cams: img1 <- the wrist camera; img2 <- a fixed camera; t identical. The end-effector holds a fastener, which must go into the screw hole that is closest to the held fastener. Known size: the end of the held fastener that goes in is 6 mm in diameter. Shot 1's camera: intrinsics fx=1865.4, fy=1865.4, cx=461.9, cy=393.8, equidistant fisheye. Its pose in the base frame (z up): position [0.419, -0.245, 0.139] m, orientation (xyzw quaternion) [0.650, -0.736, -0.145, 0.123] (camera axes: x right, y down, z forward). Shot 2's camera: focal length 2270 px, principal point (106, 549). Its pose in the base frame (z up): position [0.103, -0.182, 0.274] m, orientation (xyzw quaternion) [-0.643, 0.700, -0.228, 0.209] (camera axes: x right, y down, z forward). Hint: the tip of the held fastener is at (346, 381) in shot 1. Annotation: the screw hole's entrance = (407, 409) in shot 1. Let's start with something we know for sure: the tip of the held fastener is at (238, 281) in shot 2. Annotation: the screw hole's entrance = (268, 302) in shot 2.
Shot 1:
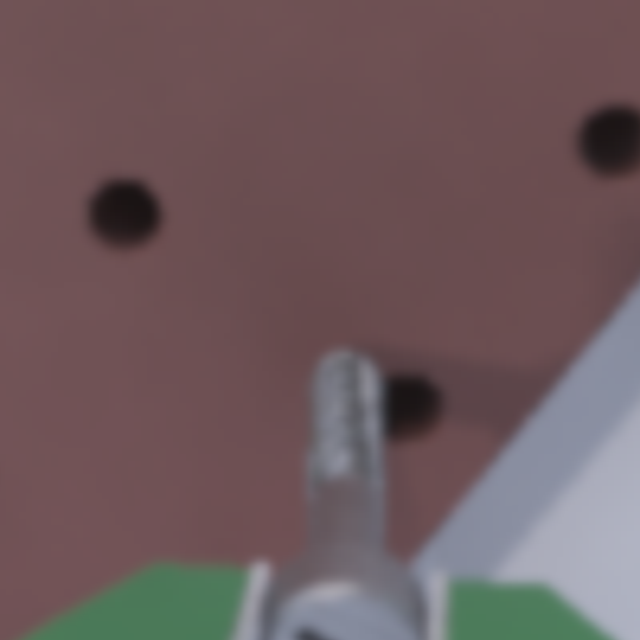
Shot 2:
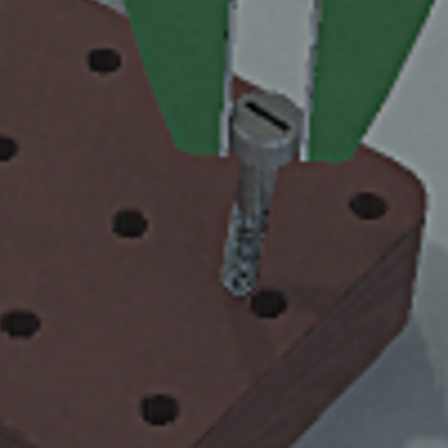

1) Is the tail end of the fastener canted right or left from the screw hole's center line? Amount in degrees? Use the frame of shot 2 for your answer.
Right, 4°
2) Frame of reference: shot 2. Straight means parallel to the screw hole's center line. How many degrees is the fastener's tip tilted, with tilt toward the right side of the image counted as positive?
-4°
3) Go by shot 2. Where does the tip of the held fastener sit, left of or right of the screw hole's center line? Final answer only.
Left
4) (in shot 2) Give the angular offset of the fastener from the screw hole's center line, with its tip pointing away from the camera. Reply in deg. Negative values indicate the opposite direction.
5
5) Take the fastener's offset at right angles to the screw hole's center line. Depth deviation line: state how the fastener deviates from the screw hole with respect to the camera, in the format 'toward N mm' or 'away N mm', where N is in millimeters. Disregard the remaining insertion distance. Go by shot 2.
away 3 mm
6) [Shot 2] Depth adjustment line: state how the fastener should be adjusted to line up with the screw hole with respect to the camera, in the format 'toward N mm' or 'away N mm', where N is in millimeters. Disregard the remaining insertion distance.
toward 3 mm
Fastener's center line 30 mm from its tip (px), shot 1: (345, 569)
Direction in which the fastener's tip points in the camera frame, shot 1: [-0.05, -0.45, 0.89]
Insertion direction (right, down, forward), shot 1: [0.01, -0.37, 0.93]
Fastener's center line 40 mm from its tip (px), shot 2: (266, 121)
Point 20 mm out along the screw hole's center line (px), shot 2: (275, 219)
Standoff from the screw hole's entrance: 2 mm
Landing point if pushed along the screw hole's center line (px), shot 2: (237, 287)
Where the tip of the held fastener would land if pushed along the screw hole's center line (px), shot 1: (347, 374)
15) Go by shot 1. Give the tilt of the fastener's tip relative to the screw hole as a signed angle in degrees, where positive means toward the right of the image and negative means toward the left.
-4°
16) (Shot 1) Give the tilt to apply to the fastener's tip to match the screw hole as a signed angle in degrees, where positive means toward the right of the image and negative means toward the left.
+4°
